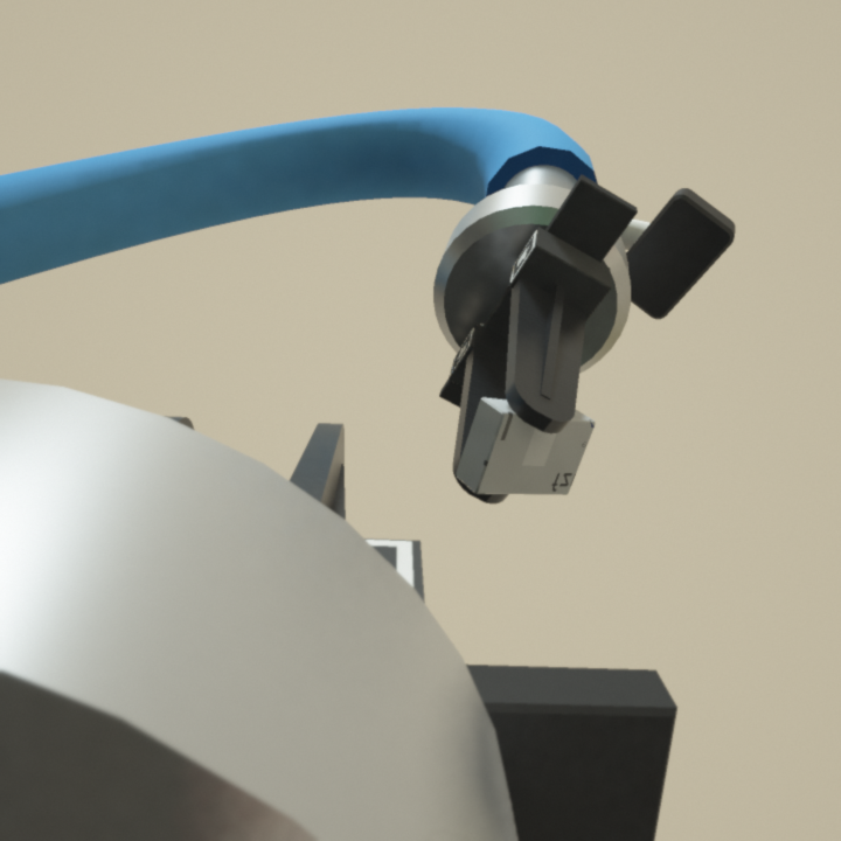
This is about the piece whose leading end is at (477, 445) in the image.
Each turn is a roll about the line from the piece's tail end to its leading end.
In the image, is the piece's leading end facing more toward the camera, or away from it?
toward
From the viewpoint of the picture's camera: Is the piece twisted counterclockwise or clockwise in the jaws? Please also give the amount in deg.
23° counterclockwise
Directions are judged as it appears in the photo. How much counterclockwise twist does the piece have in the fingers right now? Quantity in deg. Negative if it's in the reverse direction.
23
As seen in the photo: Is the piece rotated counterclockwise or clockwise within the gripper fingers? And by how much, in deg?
23° counterclockwise
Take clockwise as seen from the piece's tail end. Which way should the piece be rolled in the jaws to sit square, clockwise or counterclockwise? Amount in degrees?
23° counterclockwise
